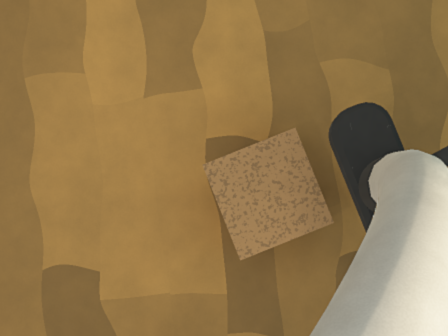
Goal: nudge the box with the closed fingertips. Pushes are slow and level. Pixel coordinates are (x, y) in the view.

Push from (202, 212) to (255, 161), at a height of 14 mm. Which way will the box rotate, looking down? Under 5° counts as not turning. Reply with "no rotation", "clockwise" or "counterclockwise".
clockwise
